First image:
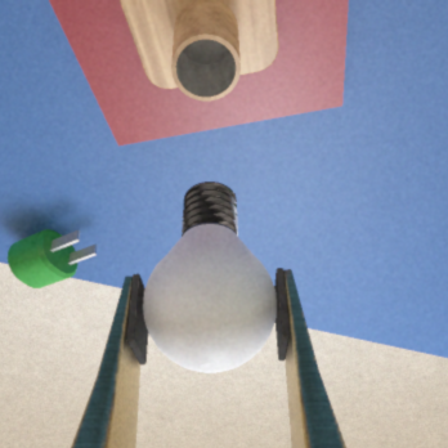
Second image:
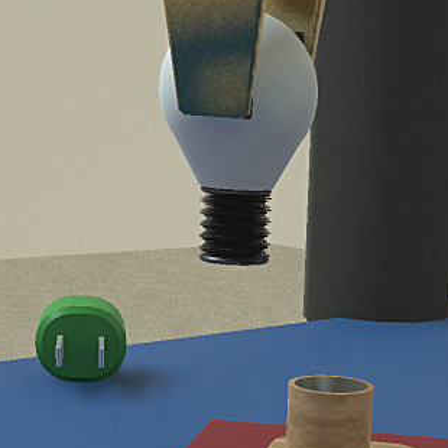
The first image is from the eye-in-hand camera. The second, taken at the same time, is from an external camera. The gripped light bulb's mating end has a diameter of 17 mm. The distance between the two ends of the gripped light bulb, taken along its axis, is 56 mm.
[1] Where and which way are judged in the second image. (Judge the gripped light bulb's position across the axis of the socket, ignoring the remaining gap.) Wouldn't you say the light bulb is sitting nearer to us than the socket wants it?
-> No
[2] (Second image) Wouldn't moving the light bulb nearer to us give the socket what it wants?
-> Yes
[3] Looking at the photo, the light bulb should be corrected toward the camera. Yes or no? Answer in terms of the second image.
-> Yes
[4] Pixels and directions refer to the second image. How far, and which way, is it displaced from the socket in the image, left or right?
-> 24.0 mm left
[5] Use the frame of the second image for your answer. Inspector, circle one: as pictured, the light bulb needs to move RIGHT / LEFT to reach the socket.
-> Right
